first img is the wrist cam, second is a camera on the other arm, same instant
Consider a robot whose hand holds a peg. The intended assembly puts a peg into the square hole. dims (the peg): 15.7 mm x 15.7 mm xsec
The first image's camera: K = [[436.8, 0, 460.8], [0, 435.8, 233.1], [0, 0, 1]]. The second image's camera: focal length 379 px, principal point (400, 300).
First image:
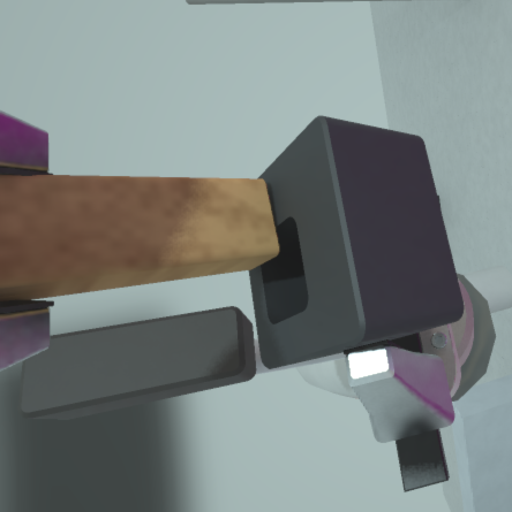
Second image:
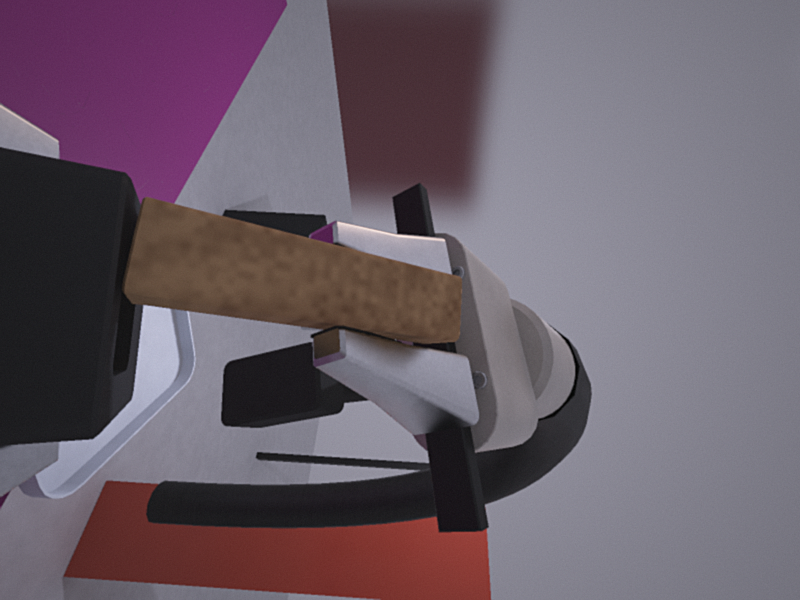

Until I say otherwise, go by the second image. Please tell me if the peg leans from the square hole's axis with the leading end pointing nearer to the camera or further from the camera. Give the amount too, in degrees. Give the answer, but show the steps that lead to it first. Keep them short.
If it were straight, the peg would be seen about 83° from end-on
It's seen about 84° from end-on
Its rear end leans 84 - 83 = 1° further from the camera, so its leading end points nearer to the camera
=> Nearer, 1°
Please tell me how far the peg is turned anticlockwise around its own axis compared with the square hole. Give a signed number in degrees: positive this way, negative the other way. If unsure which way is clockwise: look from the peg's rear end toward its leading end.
-3
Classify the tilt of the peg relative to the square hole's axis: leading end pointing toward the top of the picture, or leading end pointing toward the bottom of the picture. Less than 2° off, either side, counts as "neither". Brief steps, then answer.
Leading end at (136, 253)
50 mm back along its center line: (394, 302)
If it were straight, that would be at (397, 284)
The difference has a component of 17.9 px toward the bottom of the picture
At about 4.32 px/mm, that's 17.9 / 4.32 = 4.1 mm
Its rear end leans asin(4.1 / 50) = 5° that way, so its leading end points toward the top of the picture
=> Up
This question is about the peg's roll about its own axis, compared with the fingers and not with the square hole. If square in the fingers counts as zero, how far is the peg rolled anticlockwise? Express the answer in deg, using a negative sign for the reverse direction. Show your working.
Across its leading end, its midline runs from (126, 298) to (146, 209)
Square in the fingers, that would run from (125, 295) to (146, 215)
So it's rolled about 15° anticlockwise
=> 15
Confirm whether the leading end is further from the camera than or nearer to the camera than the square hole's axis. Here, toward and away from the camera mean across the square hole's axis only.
Nearer
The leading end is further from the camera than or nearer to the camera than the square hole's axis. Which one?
Nearer
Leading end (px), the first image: (257, 226)
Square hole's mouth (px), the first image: (281, 272)
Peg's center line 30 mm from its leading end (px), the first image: (59, 238)
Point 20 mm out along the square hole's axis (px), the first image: (157, 281)
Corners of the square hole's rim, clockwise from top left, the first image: (257, 242), (294, 212), (310, 308), (269, 326)
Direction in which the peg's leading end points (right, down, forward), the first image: [0.65, -0.08, 0.76]
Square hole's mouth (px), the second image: (126, 321)
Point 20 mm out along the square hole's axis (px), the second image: (247, 327)
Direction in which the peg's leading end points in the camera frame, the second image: [-0.86, -0.17, -0.49]
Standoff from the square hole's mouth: 0.9 mm
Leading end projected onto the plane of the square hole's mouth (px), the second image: (129, 252)
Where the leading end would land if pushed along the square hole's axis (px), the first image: (261, 226)
